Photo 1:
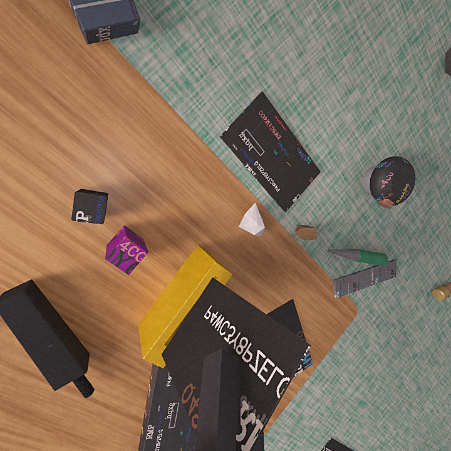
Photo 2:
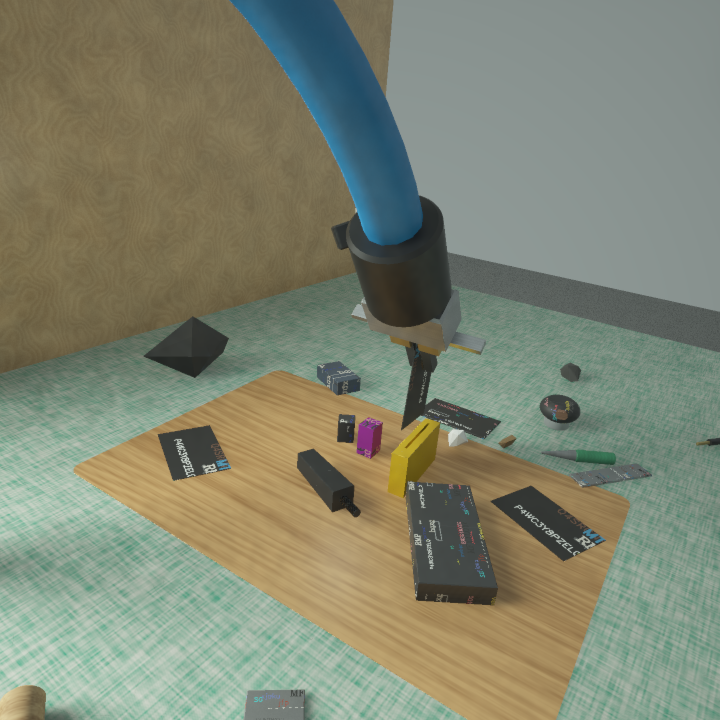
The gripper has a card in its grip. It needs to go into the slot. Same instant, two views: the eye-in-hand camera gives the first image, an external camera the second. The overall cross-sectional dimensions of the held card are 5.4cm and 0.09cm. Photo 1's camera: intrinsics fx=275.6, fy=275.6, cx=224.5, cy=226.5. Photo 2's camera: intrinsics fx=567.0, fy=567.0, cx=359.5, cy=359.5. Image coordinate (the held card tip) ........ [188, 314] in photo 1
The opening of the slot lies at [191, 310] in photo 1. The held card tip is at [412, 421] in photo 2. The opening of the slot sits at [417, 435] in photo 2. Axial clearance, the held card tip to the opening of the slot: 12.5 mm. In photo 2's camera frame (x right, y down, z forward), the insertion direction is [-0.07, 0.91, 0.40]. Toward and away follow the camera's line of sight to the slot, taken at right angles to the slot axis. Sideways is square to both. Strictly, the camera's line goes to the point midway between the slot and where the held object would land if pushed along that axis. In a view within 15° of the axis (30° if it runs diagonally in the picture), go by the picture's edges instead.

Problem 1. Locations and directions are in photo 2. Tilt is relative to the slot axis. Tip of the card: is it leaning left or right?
Left.

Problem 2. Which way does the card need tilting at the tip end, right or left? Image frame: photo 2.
Right

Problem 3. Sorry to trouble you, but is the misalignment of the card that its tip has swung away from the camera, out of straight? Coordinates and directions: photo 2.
No

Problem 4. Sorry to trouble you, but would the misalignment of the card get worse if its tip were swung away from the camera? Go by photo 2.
No
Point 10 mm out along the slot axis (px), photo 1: [195, 318]
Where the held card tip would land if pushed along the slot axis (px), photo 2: [411, 432]

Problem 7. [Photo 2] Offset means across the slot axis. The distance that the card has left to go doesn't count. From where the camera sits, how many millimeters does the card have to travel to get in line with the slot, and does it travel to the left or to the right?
6.4 mm, to the right

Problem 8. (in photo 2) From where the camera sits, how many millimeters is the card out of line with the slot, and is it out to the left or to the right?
6.4 mm, to the left
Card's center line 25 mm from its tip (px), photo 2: [417, 397]
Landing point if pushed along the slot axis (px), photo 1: [183, 305]

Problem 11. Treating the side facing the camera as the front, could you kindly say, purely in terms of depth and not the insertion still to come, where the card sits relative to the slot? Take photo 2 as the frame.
Behind it
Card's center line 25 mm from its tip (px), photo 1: [202, 333]
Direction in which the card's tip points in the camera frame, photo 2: [-0.13, 0.94, 0.31]
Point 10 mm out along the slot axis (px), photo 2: [419, 426]

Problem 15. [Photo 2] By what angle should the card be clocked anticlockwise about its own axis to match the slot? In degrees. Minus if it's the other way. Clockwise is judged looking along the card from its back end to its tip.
0

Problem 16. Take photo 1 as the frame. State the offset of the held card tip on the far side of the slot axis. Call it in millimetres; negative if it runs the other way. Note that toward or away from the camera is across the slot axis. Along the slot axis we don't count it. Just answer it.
-6.4

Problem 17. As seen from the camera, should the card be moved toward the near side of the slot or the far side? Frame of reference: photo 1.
far
